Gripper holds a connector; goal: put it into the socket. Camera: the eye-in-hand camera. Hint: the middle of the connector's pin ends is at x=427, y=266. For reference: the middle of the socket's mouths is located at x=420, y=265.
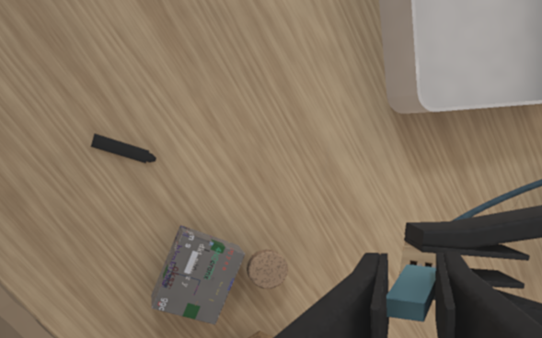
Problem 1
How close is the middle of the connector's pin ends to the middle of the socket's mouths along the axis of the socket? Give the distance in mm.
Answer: Hard to tell from nearly end-on: about 0 to 10 mm. A side view would settle it.
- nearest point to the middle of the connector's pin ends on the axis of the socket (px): x=420, y=265
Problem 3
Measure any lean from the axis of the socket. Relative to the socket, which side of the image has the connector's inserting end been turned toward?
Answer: Right
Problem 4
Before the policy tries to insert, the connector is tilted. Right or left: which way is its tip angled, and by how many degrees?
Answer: Right, 11.1 degrees
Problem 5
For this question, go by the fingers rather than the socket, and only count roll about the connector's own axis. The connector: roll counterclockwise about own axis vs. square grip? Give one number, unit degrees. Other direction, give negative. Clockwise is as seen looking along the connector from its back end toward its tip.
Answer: -2.8
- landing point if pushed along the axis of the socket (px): x=427, y=266
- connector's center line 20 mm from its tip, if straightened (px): x=427, y=279
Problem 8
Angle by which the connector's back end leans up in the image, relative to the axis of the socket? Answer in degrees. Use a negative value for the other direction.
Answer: -10.0
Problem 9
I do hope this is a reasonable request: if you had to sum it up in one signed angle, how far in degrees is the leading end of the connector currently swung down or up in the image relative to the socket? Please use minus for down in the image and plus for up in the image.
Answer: +10.0°
